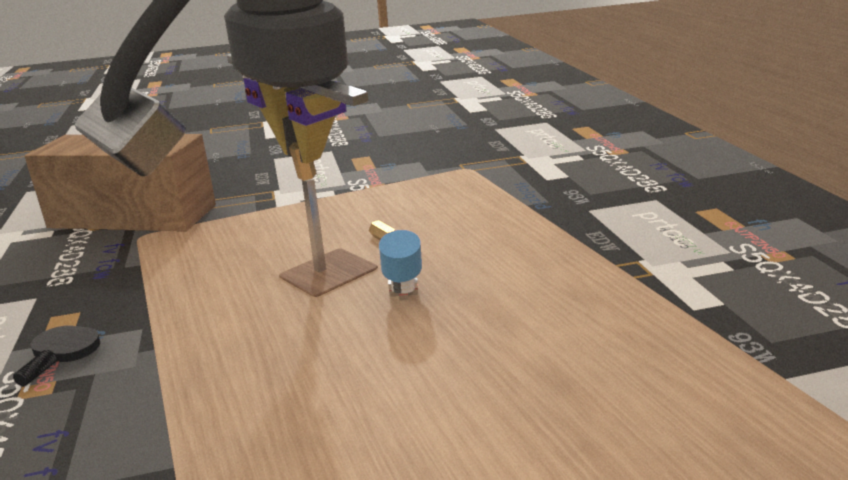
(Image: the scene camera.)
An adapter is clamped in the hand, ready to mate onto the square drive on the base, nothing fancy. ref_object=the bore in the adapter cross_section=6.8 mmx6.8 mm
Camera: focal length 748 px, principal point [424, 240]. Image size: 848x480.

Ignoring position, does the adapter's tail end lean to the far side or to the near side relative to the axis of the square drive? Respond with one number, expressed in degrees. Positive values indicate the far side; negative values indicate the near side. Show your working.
Leading end at [307, 176]
10 mm back along its center line: [303, 162]
If it were straight, that would be at [305, 161]
The difference has a component of 0.7 px to the near side
At about 0.5 px/mm, that's 0.7 / 0.5 = 1.4 mm
Its tail end leans asin(1.4 / 10) = 8° that way, so its leading end points to the far side
=> -8
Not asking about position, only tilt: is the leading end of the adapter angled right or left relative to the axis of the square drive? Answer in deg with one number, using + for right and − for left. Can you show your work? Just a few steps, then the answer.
Leading end at [307, 176]
10 mm back along its center line: [303, 162]
If it were straight, that would be at [305, 161]
The difference has a component of 1.8 px left
At about 1.56 px/mm, that's 1.8 / 1.56 = 1.2 mm
Its tail end leans asin(1.2 / 10) = 7° that way, so its leading end points right
=> +7
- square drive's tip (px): [307, 179]
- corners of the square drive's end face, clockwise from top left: [301, 179], [309, 176], [314, 178], [306, 181]
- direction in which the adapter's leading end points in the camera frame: [0.15, 0.81, 0.57]
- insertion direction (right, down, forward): [0.06, 0.90, 0.43]
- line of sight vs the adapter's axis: 62°
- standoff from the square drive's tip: 2.2 mm
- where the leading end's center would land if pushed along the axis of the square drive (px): [307, 179]
